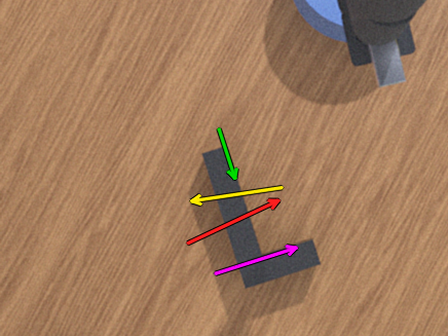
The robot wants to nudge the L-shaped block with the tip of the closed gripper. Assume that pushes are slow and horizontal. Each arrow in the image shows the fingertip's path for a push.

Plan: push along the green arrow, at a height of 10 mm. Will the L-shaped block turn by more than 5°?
No.
